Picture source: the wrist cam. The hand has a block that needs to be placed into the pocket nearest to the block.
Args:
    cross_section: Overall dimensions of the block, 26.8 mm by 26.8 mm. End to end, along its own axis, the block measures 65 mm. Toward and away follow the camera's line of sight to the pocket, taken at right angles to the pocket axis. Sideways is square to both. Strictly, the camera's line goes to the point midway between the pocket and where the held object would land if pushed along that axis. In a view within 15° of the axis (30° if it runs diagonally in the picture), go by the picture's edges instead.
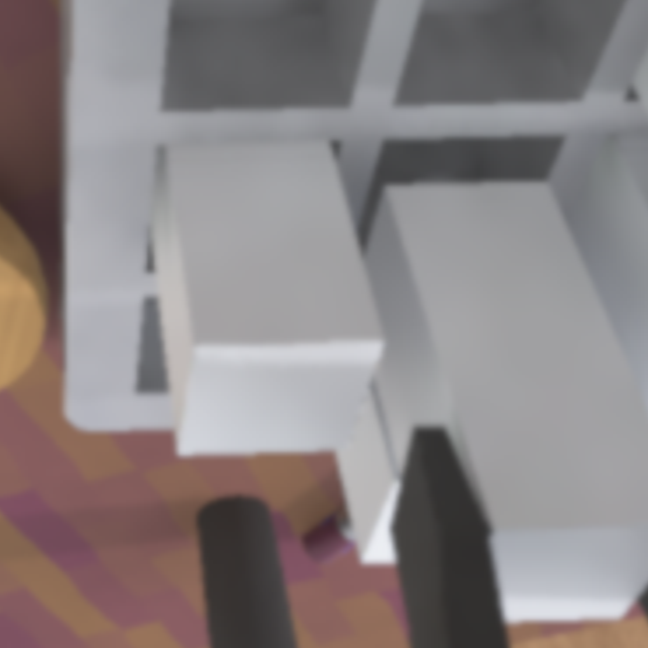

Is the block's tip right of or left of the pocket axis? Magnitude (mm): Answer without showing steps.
2.8 mm left
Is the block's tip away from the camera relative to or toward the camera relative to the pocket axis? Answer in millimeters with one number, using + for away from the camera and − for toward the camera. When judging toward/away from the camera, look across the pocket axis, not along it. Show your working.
Tip at [444, 239], pocket at [450, 204]
Gap along the axis ≈ 2.6 mm
Pushed straight in, it lands at [440, 229]
Its miss has a component of 20.0 px away from the camera
Scale that way ≈ 3.87 px/mm
Offset = 20.0 / 3.87 = 5.2 mm
Answer: +5.2
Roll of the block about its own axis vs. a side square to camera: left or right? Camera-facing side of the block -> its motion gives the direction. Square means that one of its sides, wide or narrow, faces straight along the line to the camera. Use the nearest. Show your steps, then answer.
Across its tip, its midline runs from [367, 241] to [521, 237]
Square to the camera, that would run from [368, 265] to [523, 212]
So it's rolled about 27° right
Answer: Right
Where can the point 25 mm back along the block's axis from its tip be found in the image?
[483, 351]
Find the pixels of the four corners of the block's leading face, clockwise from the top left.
[384, 184], [546, 180], [498, 289], [352, 293]
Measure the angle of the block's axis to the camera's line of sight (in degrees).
49
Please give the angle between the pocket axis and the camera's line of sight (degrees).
47
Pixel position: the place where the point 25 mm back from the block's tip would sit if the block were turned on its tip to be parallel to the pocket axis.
[483, 351]
